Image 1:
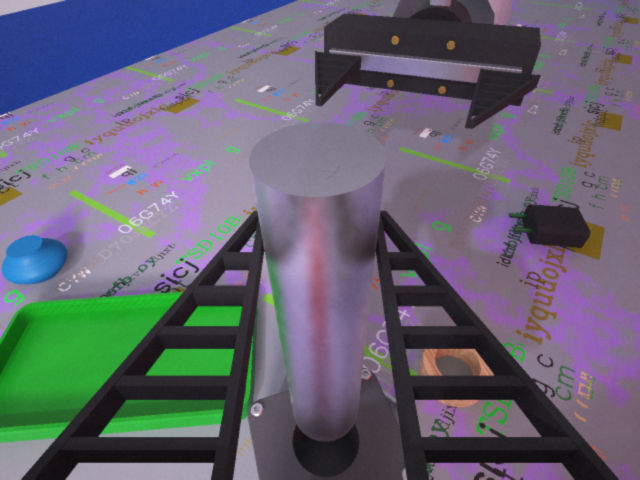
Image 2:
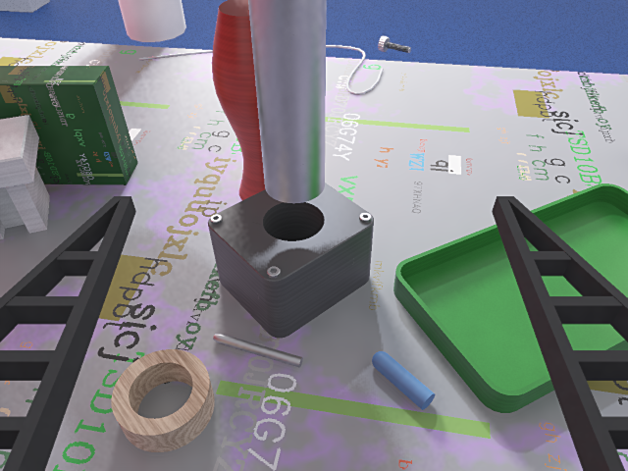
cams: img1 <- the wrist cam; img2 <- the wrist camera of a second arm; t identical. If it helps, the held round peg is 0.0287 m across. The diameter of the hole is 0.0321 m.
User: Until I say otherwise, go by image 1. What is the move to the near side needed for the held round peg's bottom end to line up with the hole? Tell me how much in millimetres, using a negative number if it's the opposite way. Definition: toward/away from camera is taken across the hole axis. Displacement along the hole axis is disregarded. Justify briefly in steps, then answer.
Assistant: Image 1: tip at [325, 406], hole at [325, 439]
Image 2: tip at [294, 184], hole at [293, 220]
Let g be the gap along the axis, d the offset away from image 1's camera, and s the offset to the right in image 1
s ≈ -0.2 mm
In image 1 it looks 12.7 mm out along the axis: 0.31 g + 0.95 d = 12.7
In image 2 it looks 17.0 mm out along the axis: 0.76 g - 0.62 d - 0.2 s = 17.0
Solving: g = 26.2 mm, d = 4.8 mm
=> 4.8
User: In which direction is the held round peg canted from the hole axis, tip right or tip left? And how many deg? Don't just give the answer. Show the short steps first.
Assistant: Tip at [325, 406]
50 mm back along its center line: [323, 347]
If it were straight, that would be at [325, 348]
The difference has a component of 1.7 px left
At about 2.85 px/mm, that's 1.7 / 2.85 = 0.6 mm
Its rear end leans asin(0.6 / 50) = 1° that way, so its tip points right
=> right, 1 degree
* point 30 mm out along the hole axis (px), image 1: [325, 414]
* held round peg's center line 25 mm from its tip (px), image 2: [293, 139]
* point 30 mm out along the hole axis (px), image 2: [290, 172]
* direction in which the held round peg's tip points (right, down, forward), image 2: [0.01, 0.74, 0.67]
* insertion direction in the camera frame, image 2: [0.02, 0.74, 0.67]
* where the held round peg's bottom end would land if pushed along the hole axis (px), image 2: [297, 225]
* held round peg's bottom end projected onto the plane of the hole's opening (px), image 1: [325, 428]
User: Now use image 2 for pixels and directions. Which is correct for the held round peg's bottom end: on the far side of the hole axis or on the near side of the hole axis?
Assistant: near side
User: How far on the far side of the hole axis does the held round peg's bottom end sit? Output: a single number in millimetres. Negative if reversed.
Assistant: -4.4
